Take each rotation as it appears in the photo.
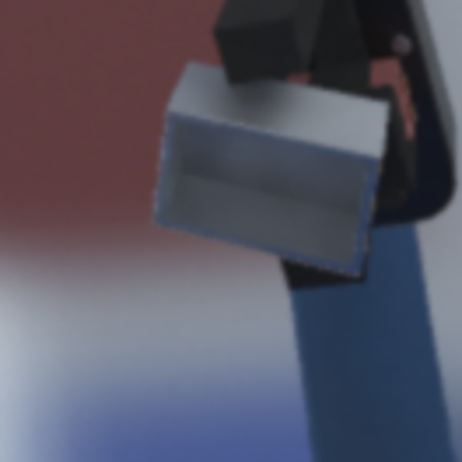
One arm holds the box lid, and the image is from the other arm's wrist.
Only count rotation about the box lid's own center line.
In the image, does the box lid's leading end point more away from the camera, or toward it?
Toward
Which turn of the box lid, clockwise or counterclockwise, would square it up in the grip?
Counterclockwise
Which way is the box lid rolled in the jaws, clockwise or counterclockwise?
Clockwise
